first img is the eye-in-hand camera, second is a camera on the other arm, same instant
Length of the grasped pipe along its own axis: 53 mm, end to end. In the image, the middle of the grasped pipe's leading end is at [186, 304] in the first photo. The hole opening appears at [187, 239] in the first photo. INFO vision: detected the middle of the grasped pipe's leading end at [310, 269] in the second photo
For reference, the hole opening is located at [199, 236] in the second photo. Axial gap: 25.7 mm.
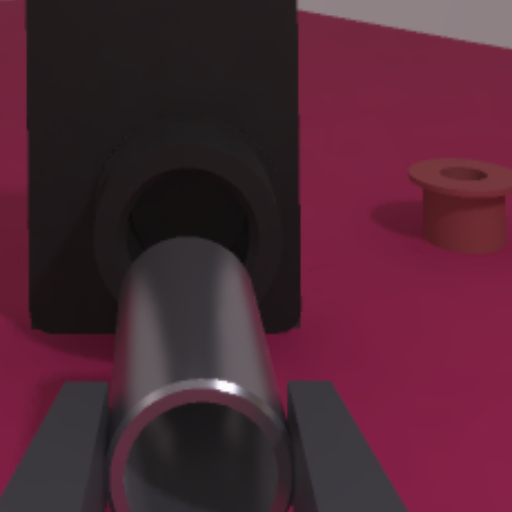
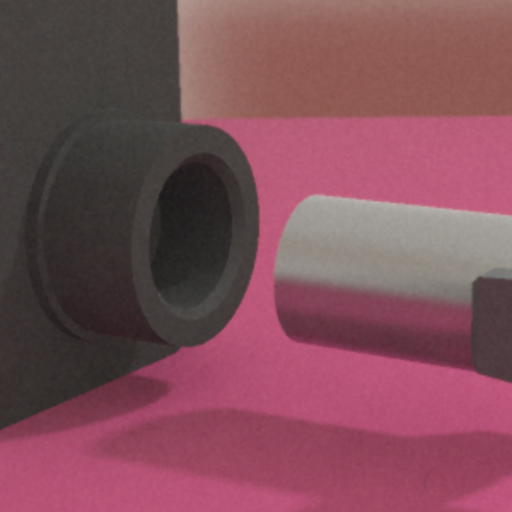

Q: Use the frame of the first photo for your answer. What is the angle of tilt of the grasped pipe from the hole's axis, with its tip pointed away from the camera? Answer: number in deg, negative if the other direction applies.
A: -1.3

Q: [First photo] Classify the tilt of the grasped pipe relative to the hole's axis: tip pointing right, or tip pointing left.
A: left

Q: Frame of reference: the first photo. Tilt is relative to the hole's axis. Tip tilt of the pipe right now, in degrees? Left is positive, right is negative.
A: +2.6°

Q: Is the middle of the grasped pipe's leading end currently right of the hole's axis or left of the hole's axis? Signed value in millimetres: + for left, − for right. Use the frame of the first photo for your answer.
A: 0.1

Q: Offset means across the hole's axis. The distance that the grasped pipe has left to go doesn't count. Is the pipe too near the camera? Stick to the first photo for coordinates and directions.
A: No

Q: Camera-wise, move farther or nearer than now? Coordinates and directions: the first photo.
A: Nearer

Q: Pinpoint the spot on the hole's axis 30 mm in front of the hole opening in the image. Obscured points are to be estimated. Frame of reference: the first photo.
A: [187, 295]

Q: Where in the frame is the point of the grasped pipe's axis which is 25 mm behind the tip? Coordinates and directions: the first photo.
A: [192, 371]

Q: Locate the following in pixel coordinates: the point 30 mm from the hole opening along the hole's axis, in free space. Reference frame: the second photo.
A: [329, 251]

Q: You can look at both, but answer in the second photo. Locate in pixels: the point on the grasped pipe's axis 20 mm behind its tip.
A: [405, 282]

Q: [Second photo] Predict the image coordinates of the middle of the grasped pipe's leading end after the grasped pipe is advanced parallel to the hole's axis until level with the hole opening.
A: [199, 255]

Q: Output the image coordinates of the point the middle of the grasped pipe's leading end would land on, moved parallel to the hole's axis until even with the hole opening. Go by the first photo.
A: [187, 255]
